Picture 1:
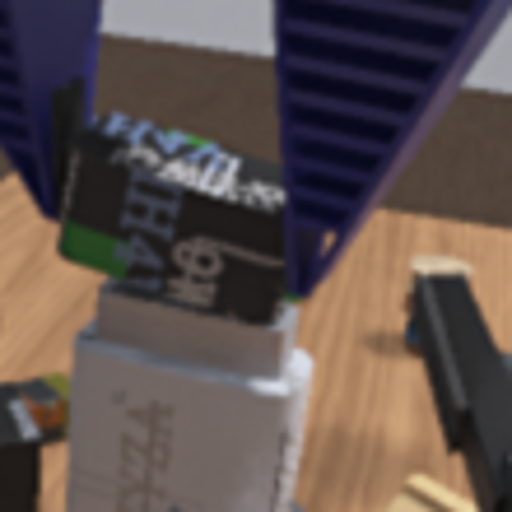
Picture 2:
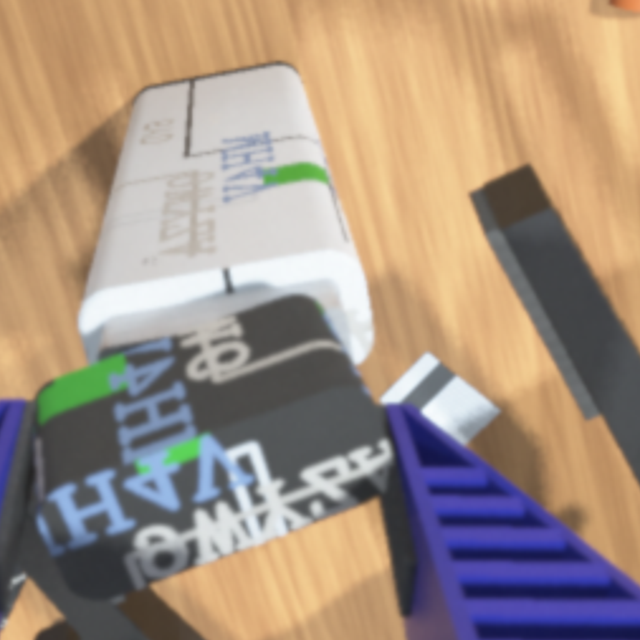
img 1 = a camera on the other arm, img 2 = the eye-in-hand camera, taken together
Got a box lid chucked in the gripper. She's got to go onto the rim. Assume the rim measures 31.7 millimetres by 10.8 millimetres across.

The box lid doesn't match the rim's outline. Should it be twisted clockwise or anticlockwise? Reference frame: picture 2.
clockwise
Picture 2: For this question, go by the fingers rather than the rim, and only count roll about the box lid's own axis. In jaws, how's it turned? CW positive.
-17°
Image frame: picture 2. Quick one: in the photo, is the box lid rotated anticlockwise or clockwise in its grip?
It's rotated anticlockwise in its grip.
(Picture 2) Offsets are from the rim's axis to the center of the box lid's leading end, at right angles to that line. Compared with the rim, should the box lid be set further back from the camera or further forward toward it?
Further forward
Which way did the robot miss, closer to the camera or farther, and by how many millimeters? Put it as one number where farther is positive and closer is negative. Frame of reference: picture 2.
+0.8 mm
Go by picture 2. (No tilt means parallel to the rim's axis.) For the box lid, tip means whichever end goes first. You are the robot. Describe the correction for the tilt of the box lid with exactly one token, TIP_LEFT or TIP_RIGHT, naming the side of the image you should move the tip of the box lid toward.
TIP_RIGHT
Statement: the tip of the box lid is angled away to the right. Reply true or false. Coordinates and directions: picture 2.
false
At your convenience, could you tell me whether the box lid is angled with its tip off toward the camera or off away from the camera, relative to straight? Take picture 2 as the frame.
Toward
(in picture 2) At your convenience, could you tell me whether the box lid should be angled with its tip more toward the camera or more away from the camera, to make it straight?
Away
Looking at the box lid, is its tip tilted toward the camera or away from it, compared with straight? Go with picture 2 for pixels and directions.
toward
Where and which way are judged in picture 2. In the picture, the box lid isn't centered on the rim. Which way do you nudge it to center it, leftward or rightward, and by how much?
Rightward, 4.6 mm
